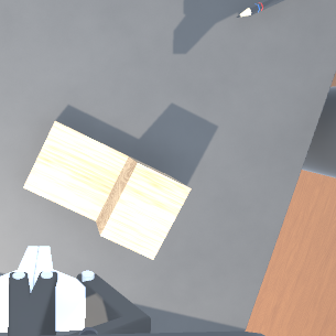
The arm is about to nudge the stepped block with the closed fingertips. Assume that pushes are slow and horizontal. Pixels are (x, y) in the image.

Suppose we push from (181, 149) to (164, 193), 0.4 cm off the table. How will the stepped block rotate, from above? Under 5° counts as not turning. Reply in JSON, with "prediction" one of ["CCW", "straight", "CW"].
{"prediction": "CW"}
